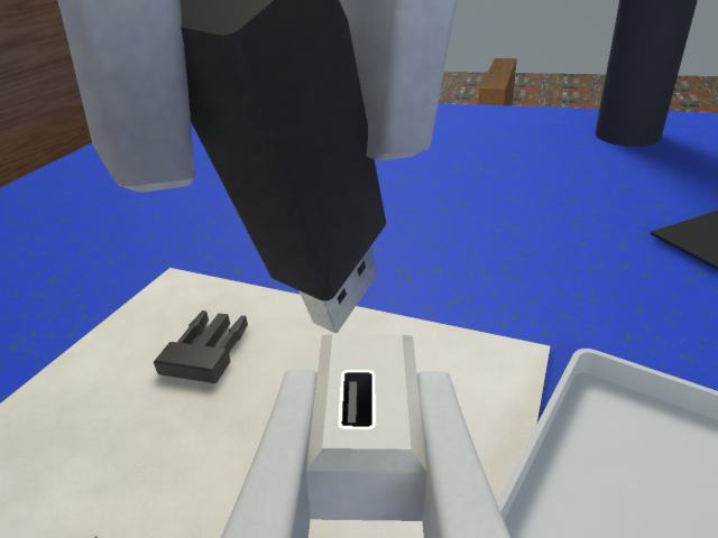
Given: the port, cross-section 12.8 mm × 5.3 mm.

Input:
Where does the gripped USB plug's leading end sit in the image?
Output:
(346, 298)
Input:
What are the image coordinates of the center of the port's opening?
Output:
(357, 398)
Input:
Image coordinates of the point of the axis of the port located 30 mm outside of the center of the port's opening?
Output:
(356, 254)
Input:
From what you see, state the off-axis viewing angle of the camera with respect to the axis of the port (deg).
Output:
42.7°
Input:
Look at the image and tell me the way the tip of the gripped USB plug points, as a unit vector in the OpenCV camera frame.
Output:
[0.17, 0.59, 0.79]
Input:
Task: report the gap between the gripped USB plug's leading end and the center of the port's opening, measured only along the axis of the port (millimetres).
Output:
22.5 mm
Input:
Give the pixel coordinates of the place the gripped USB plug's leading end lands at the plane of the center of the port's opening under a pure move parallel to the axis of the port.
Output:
(348, 400)
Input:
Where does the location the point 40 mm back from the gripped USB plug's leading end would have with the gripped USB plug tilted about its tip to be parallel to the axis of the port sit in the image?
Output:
(339, 9)
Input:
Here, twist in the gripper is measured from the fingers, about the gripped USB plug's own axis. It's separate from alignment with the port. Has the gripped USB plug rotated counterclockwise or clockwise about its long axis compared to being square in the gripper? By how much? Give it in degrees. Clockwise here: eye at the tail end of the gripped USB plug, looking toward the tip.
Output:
counterclockwise, 28.4°
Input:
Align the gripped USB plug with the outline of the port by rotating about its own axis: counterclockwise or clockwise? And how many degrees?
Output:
counterclockwise, 32.6°
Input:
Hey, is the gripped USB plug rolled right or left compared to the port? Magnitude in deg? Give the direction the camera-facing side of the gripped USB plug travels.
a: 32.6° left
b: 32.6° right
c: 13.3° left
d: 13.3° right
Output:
a
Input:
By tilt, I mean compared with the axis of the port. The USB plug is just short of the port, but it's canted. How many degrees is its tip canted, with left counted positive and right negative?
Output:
-9.7°
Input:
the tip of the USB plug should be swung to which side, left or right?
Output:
left
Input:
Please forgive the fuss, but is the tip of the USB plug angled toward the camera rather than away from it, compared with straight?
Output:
No
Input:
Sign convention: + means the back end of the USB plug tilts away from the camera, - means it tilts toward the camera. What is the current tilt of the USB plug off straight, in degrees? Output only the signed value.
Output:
-19.5
